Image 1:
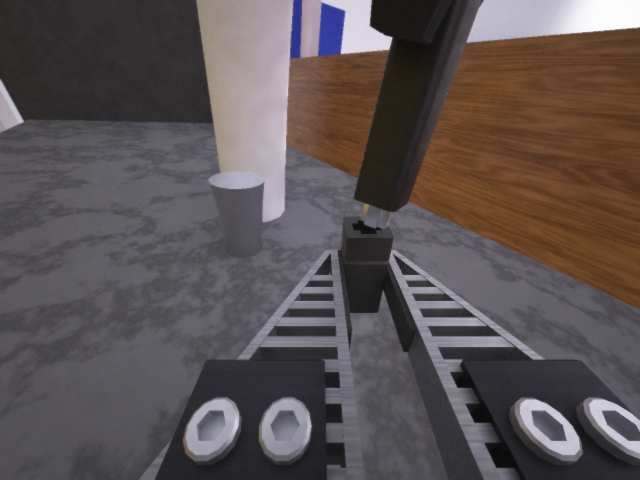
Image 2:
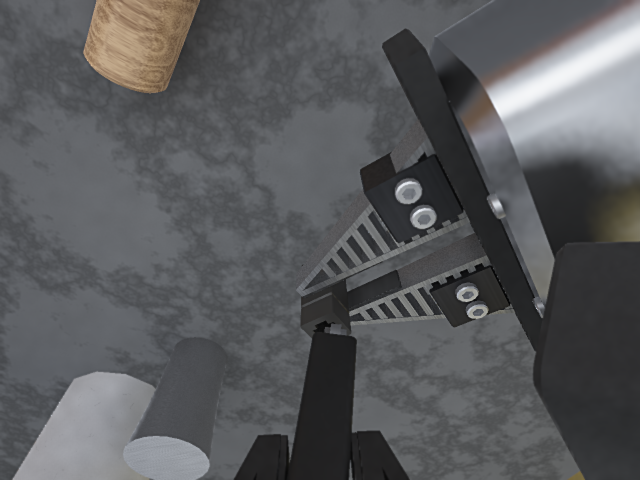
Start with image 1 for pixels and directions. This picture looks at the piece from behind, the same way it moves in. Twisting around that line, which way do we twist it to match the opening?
Counterclockwise.
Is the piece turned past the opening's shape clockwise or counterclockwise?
clockwise
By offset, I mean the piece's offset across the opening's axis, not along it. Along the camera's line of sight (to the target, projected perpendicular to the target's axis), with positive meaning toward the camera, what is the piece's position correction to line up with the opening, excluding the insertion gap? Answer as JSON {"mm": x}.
{"mm": -3}
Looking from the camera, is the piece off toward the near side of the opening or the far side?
Near side
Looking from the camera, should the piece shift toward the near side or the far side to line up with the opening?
Far side
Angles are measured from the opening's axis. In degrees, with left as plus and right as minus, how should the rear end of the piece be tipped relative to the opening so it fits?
+8.0°
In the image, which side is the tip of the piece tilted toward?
Left
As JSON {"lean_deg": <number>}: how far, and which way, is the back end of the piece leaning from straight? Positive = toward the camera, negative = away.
{"lean_deg": -6.0}
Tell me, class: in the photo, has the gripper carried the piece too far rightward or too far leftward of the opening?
It has carried it too far rightward.
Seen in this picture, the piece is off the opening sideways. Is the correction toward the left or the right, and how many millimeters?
Toward the left, 2 mm
